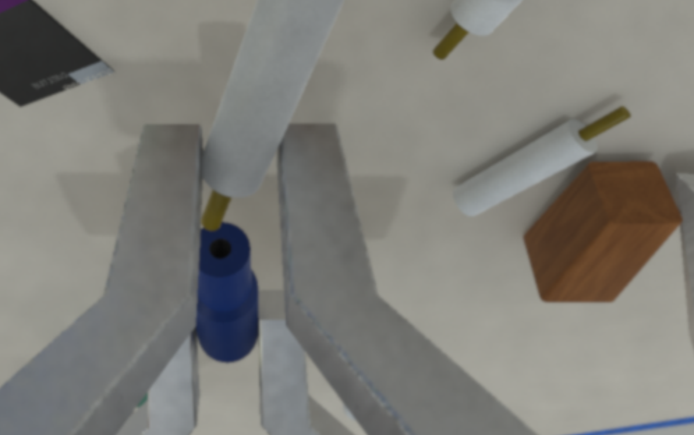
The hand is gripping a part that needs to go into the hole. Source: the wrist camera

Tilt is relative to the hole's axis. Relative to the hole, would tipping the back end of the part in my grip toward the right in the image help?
No

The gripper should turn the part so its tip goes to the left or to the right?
So the tip goes to the right.

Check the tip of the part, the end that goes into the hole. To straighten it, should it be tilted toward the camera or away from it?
Away from it

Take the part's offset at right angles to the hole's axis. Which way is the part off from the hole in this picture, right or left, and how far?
Left, 1.4 mm

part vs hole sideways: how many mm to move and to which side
1.4 mm, right

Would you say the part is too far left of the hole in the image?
Yes
